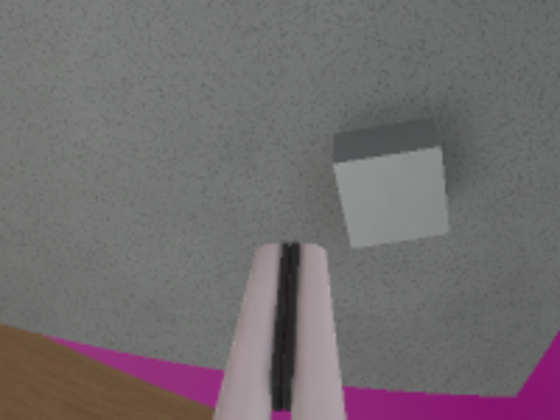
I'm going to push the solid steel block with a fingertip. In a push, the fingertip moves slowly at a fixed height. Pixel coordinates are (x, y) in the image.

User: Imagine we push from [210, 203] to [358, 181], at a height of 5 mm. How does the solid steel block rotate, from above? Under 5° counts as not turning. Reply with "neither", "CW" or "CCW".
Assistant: neither
